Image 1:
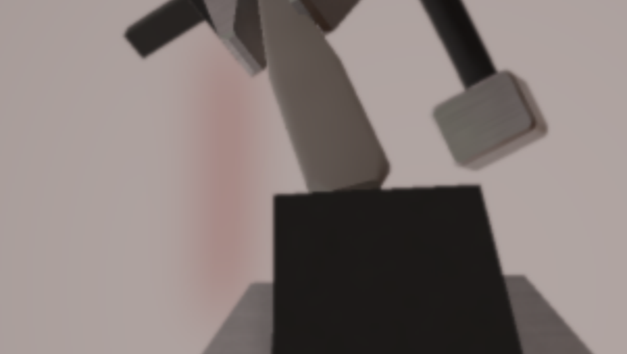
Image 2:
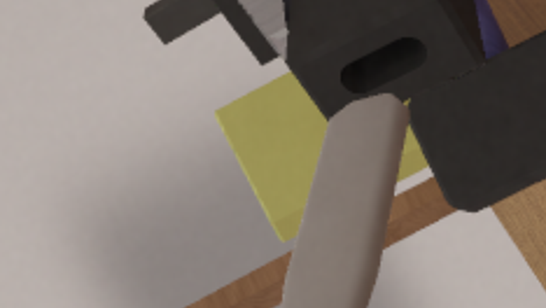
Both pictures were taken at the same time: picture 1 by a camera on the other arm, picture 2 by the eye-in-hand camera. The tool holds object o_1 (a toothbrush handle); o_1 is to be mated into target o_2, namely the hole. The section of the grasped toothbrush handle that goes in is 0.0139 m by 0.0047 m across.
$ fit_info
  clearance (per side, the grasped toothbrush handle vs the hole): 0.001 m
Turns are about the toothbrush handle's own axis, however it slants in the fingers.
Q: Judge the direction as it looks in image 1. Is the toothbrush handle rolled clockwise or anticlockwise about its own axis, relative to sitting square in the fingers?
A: Clockwise
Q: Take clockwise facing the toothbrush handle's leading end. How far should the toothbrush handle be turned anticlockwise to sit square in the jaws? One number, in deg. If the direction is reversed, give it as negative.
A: 27
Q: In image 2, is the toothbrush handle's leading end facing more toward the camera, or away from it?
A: Away
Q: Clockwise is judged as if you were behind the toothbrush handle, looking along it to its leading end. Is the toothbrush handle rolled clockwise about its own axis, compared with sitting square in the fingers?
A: No
